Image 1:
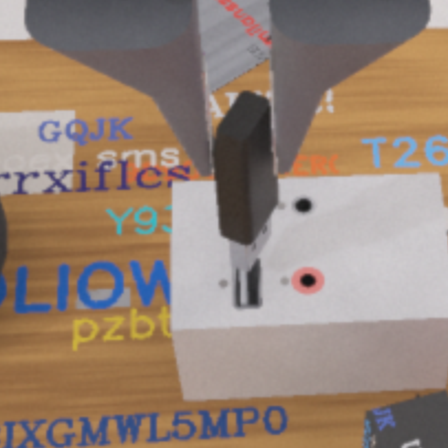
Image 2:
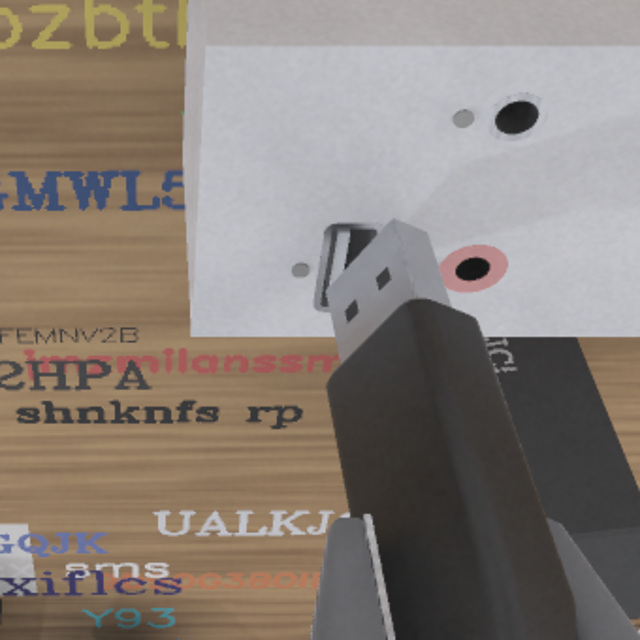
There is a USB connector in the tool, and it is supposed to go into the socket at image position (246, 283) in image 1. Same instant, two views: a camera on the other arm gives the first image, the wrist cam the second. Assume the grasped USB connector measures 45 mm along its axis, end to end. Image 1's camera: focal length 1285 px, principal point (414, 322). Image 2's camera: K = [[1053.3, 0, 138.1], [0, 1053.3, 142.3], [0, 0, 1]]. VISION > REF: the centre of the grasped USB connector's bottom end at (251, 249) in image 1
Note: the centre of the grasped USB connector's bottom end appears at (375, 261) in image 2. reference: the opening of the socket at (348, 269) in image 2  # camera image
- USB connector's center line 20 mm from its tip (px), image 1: (248, 194)
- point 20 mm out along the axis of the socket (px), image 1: (242, 231)
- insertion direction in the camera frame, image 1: [-0.06, 0.53, 0.85]
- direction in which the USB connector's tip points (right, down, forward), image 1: [-0.07, 0.54, 0.84]
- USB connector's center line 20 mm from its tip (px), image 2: (417, 422)
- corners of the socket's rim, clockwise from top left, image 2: (332, 228), (378, 228), (362, 306), (319, 306)
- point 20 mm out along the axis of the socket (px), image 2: (380, 421)
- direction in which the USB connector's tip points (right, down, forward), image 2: [-0.01, -0.63, 0.78]
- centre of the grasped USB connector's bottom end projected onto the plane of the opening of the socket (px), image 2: (367, 230)
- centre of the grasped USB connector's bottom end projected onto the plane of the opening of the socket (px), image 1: (252, 261)
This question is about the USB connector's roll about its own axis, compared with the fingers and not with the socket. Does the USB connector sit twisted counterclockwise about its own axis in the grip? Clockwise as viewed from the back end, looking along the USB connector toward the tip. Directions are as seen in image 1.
no
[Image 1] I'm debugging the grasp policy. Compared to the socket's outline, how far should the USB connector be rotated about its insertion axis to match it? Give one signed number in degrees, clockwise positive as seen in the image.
-28°
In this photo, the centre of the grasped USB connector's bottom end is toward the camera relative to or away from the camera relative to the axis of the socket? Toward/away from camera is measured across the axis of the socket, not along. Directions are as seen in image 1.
away
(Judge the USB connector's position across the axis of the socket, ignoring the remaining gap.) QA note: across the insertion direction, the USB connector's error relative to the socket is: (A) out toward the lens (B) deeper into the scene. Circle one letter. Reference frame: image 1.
B
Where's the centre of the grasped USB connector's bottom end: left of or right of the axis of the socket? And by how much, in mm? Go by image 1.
1.6 mm right
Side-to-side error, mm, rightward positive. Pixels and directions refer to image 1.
1.6 mm
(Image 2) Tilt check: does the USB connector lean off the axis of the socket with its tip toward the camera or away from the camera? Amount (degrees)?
1° away
